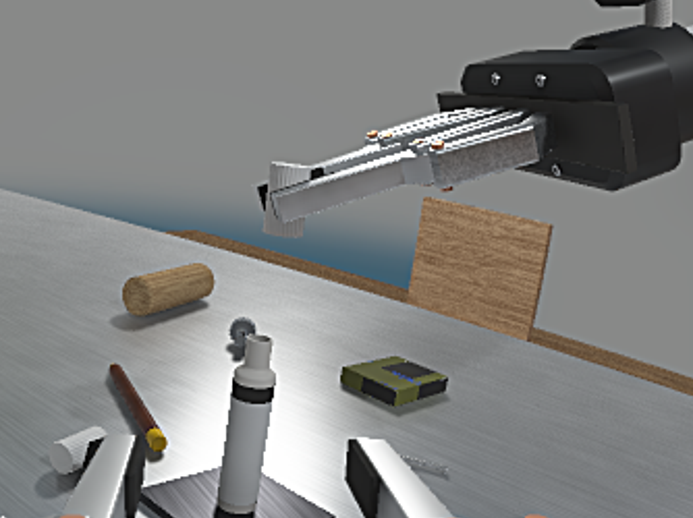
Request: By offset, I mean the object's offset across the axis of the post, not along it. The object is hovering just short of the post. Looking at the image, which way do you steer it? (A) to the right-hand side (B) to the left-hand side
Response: B

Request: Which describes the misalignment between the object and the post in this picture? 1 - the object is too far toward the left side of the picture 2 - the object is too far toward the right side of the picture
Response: 2
